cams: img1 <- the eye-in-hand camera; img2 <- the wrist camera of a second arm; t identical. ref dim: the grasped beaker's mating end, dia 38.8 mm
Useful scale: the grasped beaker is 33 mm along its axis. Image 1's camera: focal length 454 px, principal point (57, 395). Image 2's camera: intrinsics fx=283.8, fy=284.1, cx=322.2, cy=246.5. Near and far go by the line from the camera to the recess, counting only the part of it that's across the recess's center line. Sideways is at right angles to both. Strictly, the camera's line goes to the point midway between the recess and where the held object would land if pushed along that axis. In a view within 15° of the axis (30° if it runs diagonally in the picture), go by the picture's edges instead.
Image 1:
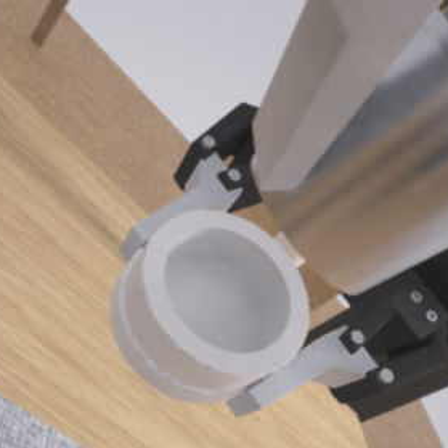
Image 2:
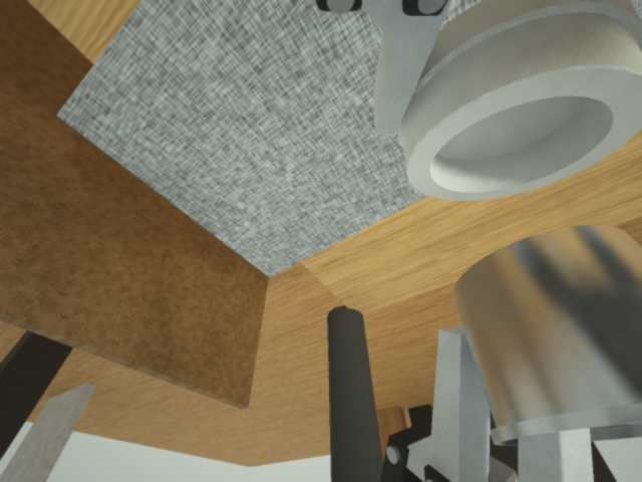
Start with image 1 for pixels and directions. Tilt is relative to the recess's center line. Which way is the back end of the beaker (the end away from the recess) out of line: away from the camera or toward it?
Away from the camera

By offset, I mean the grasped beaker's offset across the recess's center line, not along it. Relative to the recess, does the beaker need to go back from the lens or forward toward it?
Back from the lens, 3.2 mm.

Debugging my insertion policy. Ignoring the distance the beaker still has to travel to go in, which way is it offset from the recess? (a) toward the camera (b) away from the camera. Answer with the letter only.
a

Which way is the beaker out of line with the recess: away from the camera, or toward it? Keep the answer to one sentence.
It is out of line toward the camera.

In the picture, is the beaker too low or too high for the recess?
It's too low in the picture.

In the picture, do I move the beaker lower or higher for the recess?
Move it higher in the picture.
